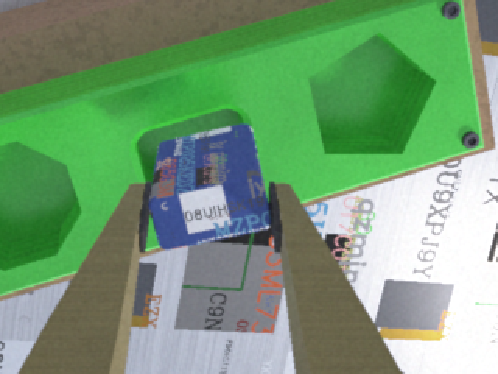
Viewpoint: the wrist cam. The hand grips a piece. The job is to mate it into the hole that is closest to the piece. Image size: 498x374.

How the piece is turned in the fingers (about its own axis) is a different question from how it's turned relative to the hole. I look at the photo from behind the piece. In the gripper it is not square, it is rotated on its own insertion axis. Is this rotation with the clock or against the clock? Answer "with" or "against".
against
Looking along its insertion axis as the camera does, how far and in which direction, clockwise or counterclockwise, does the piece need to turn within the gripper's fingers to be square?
It needs to turn 13° clockwise in the fingers.
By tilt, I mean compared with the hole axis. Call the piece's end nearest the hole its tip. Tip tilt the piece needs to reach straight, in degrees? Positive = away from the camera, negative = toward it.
-3°
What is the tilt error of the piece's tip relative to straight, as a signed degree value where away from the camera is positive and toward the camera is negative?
+3°
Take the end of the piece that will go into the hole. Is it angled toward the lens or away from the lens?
Away from the lens
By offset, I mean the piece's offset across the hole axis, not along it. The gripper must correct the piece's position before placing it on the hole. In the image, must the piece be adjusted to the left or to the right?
To the left
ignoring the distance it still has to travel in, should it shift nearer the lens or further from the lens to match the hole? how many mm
further from the lens, 4.1 mm
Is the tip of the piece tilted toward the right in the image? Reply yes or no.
yes
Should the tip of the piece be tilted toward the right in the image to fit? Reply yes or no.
no
